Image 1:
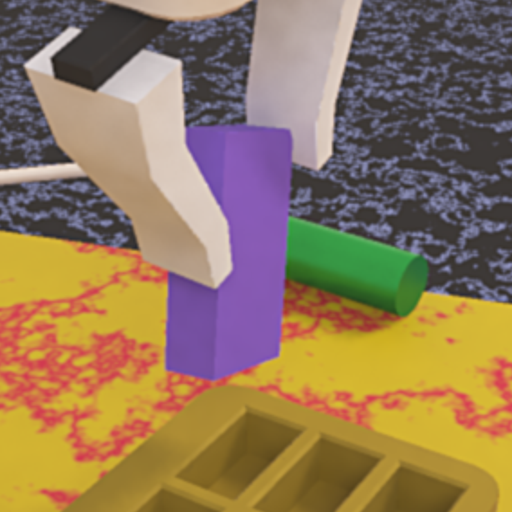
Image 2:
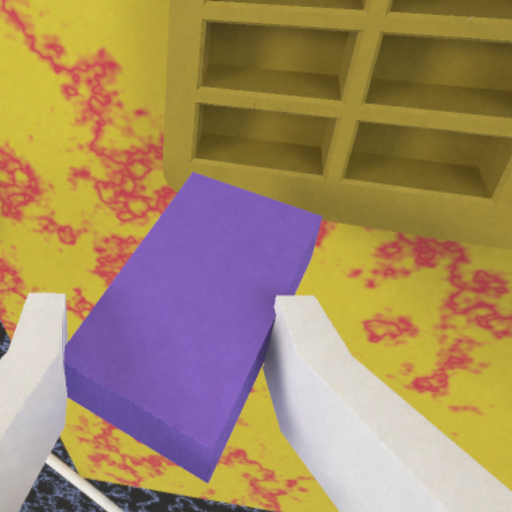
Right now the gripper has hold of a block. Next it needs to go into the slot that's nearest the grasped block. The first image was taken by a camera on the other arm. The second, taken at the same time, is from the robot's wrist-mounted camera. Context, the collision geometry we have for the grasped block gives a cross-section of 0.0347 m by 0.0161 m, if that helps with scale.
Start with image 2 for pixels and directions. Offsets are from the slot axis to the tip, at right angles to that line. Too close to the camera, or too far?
Too far.

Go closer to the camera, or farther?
Closer.

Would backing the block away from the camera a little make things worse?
Yes

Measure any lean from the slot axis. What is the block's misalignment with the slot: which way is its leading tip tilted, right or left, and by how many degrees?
Right, 16.7 degrees

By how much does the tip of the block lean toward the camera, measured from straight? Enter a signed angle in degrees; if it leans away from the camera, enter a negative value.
6.0°
